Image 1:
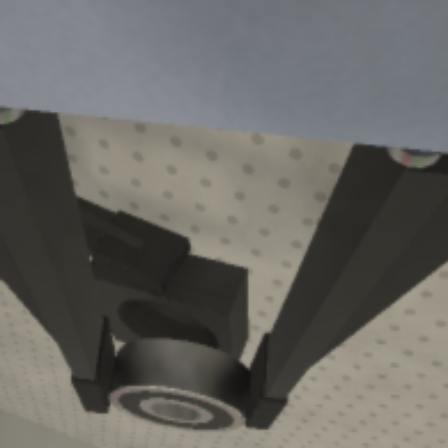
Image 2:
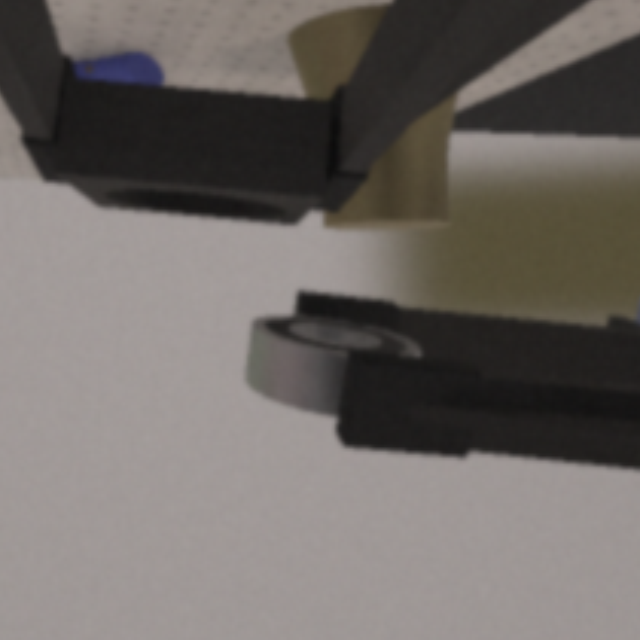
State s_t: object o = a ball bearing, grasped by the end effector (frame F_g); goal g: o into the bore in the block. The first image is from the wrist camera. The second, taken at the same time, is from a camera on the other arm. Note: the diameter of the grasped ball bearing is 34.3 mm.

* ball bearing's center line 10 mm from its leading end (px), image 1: (176, 405)
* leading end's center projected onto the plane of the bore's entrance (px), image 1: (213, 295)
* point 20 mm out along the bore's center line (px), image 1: (144, 385)
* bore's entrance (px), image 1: (168, 330)
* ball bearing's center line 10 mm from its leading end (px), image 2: (328, 382)

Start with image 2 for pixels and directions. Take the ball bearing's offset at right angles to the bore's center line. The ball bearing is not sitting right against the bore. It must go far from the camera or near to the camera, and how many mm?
Near to the camera, by 19 mm.
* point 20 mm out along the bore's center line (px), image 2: (185, 312)
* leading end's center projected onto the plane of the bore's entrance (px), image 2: (342, 228)
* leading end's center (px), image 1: (184, 367)
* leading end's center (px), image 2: (334, 334)

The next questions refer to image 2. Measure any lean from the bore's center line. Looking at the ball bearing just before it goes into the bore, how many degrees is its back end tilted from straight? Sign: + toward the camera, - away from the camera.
-10°
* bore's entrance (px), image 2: (195, 204)
